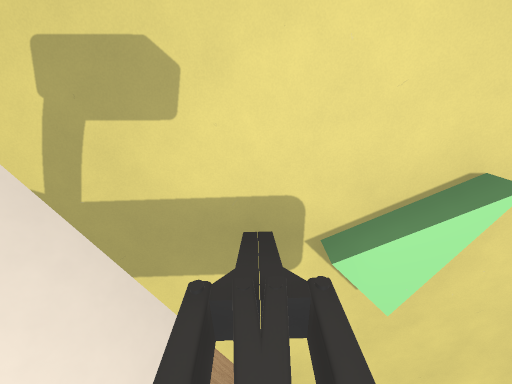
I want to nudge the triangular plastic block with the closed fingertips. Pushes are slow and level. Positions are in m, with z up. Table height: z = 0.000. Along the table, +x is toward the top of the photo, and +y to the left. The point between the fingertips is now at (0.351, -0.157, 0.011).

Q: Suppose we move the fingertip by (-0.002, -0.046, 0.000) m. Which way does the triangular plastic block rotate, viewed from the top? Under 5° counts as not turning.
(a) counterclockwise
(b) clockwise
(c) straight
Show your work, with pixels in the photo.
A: The push goes from (258, 248) to (350, 251).
In the photo, it goes mostly right.
The center of mass is at (398, 249).
The push's line passes through the center of mass.
Pushing right, through the center of mass, slides it with almost no turn.
Answer: c

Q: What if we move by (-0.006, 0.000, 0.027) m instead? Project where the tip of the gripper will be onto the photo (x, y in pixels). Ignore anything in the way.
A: (259, 306)
